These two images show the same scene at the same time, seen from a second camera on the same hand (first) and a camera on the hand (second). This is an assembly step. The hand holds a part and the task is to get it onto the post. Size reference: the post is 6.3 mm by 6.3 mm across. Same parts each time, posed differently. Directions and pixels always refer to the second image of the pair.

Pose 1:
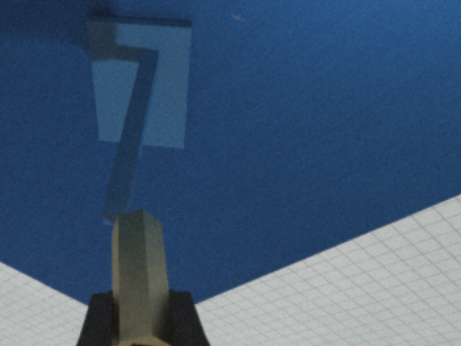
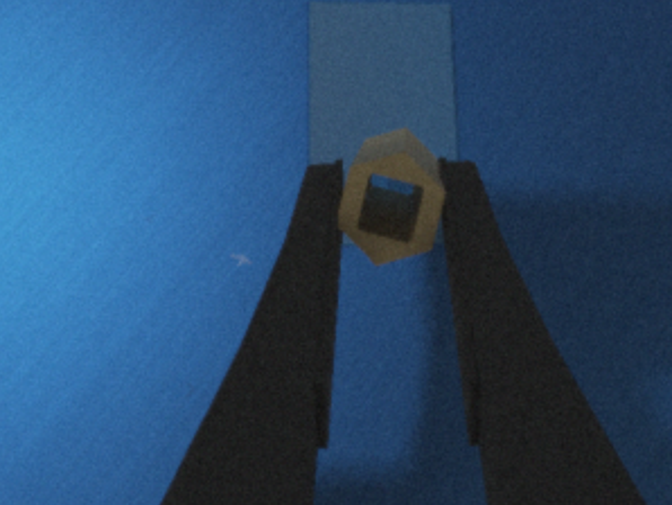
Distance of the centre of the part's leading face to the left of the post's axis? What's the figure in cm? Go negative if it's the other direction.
0.63
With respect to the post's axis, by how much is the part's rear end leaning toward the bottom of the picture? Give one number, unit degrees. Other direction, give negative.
10.4
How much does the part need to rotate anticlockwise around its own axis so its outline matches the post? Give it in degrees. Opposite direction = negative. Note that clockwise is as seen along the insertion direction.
14.9

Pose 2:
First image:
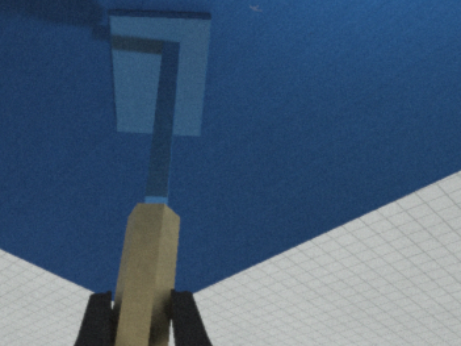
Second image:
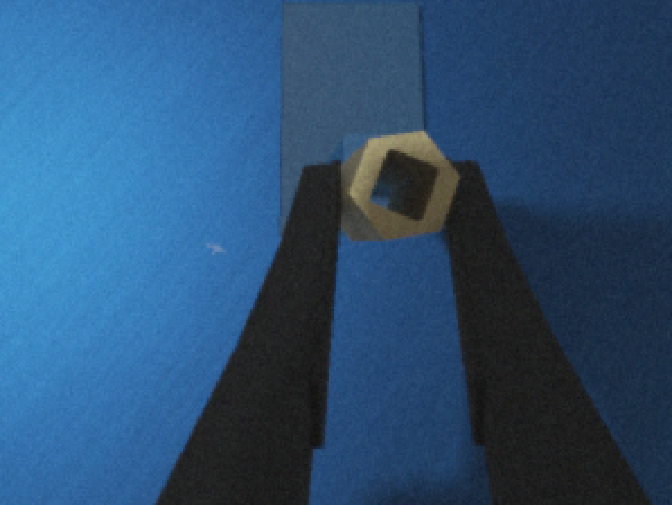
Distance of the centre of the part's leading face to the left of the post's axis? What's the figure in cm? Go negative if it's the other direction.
0.00
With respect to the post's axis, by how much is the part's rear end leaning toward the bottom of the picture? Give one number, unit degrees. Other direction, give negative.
-0.1
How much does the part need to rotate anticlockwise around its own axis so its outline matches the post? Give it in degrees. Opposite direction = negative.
22.4

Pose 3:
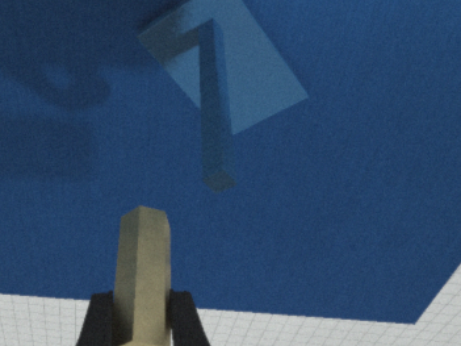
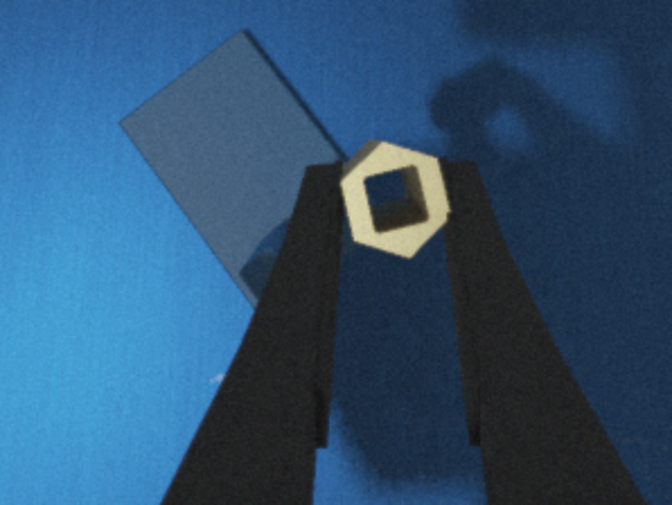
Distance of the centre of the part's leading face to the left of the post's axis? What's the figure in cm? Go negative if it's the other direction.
-1.78
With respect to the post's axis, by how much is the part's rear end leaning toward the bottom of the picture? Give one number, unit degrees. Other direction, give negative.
2.7
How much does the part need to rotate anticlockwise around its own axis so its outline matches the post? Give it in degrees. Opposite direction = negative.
25.5

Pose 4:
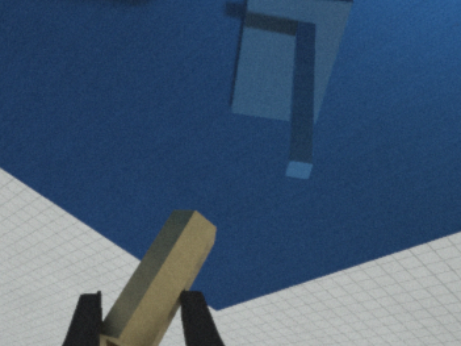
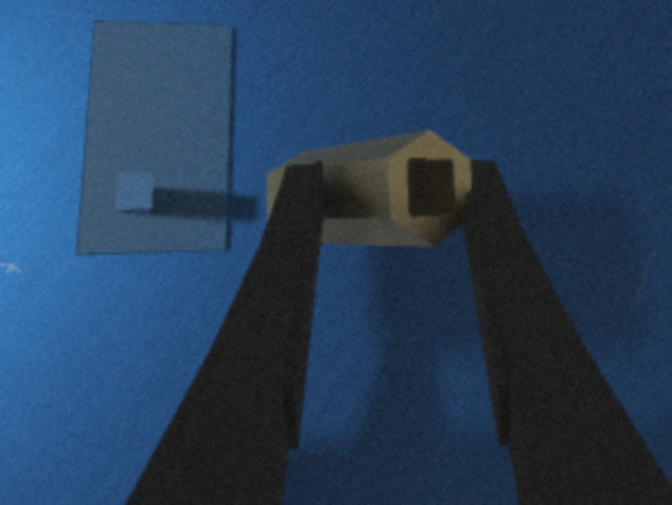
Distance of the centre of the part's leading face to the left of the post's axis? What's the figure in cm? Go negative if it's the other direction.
-2.56
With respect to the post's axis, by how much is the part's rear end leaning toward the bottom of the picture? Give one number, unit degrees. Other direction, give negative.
-0.3
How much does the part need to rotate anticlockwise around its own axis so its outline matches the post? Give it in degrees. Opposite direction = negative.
0.0

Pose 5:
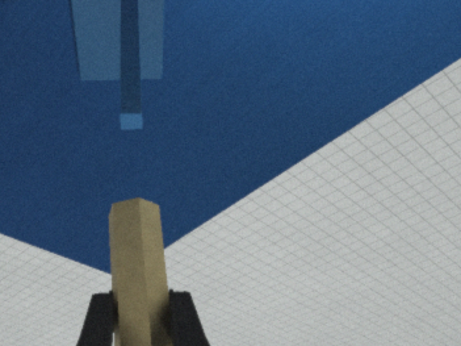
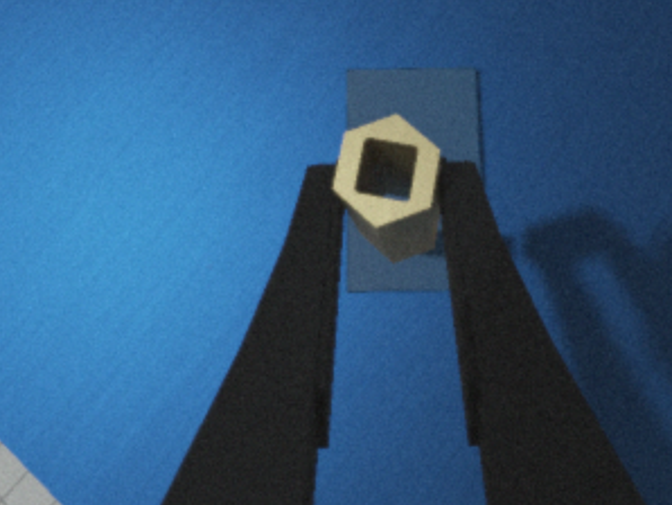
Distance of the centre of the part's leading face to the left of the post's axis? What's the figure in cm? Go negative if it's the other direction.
0.02
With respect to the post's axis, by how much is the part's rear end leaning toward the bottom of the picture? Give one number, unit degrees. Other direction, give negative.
-6.5
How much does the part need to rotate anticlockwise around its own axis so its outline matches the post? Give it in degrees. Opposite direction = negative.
11.7

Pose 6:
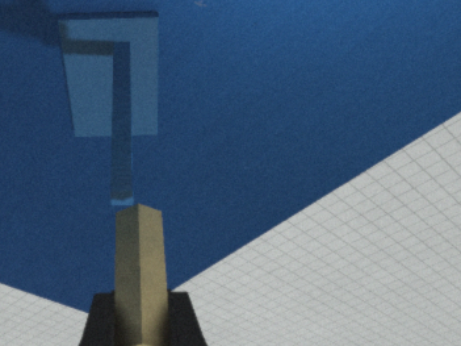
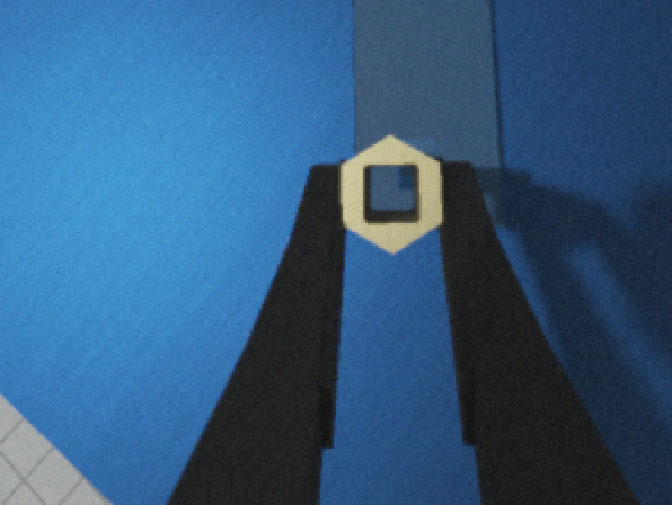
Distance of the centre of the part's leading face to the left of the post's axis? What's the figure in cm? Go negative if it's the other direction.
0.46
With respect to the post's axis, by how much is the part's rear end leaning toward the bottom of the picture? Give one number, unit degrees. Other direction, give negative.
2.8
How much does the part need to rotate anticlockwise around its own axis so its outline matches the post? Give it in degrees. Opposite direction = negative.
0.1
